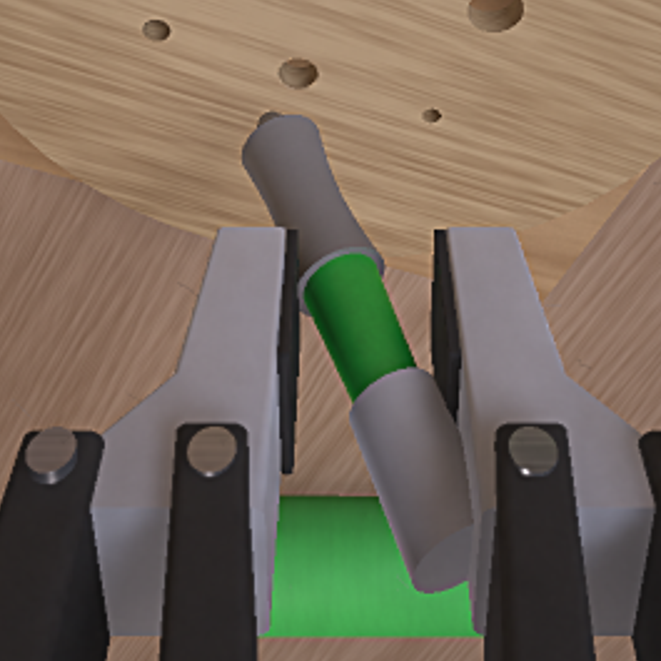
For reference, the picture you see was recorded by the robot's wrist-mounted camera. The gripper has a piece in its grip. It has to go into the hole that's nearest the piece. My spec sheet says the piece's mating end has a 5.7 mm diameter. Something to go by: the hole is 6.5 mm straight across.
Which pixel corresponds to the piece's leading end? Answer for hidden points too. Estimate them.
(269, 120)
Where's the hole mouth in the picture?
(297, 74)
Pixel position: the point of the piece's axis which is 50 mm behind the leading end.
(398, 416)
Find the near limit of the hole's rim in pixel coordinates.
(299, 59)
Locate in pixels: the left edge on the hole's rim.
(278, 73)
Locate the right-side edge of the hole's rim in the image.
(317, 75)
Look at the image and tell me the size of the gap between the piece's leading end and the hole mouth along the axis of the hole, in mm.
11 mm
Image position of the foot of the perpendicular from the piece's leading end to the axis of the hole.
(294, 121)
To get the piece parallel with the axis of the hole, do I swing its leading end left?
No
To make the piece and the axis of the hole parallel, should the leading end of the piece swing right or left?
Right
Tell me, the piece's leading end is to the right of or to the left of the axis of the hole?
Left
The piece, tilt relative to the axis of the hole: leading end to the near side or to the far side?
Far side
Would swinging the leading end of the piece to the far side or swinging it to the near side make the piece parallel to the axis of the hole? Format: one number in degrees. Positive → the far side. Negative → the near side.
-3
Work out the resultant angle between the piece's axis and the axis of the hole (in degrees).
21°
